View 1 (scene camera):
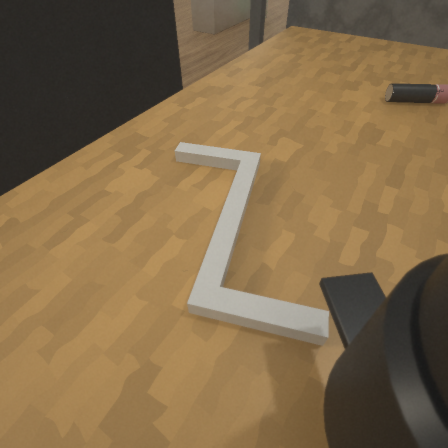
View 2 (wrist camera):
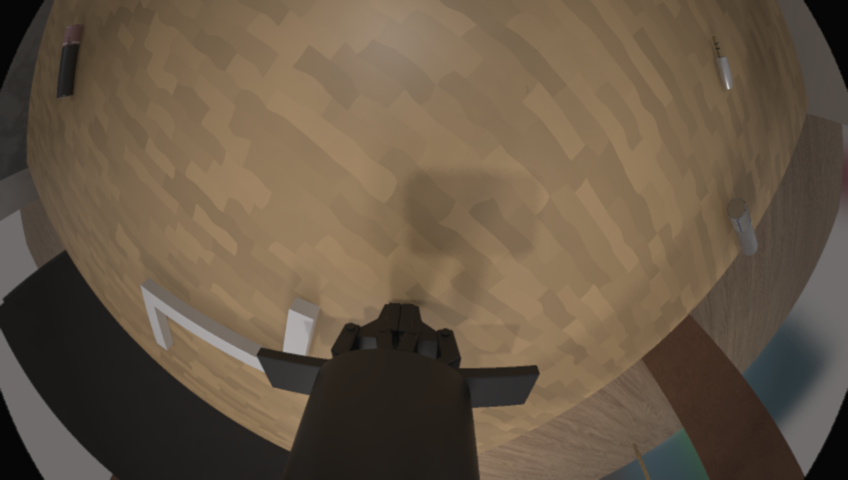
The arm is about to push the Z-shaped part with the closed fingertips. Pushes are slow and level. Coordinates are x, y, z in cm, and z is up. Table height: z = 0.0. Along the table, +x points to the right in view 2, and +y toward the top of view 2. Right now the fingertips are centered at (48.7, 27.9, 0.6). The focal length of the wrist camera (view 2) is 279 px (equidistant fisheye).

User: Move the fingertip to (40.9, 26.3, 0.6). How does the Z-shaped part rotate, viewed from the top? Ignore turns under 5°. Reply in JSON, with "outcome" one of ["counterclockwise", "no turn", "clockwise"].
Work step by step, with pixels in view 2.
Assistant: The push goes from (401, 318) to (283, 329).
In view 2, it goes mostly left.
The center of mass is at (211, 332).
The push's line passes through the center of mass.
Pushing left, through the center of mass, slides it with almost no turn.
Answer: {"outcome": "no turn"}

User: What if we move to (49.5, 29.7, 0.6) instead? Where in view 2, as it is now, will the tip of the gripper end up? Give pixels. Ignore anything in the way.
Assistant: (417, 292)

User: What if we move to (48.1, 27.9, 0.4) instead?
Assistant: (391, 315)
